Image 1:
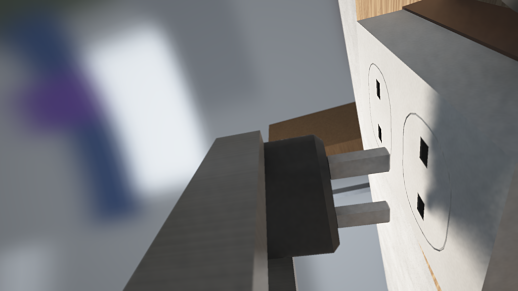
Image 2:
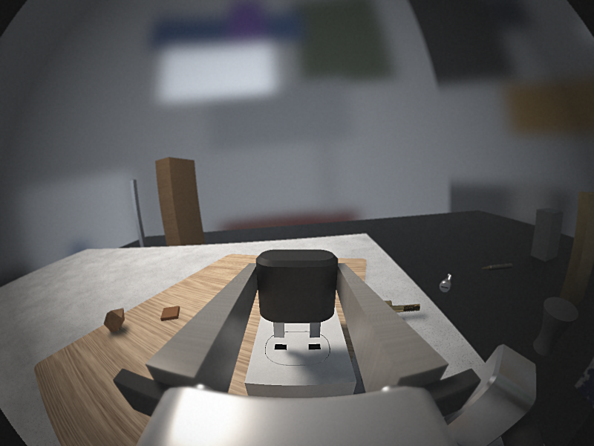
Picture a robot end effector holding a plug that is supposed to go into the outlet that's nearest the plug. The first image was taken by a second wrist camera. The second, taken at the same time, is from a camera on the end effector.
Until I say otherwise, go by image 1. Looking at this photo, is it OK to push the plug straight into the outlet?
Yes. It's lined up and straight, so guide it straight in.
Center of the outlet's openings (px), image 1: (422, 181)
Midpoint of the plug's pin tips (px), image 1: (388, 186)
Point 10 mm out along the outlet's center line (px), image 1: (387, 186)
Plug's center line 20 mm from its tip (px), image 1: (324, 195)
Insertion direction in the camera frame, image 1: [0.97, -0.18, -0.19]
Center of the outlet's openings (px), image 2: (297, 347)
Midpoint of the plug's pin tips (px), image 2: (297, 336)
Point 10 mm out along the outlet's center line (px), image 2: (297, 336)
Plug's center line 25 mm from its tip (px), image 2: (297, 303)
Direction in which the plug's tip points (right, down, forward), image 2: [0.00, 0.98, 0.19]
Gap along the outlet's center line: 9.7 mm
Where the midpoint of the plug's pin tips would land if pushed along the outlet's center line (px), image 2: (297, 347)
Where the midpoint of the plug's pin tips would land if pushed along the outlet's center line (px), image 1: (422, 182)
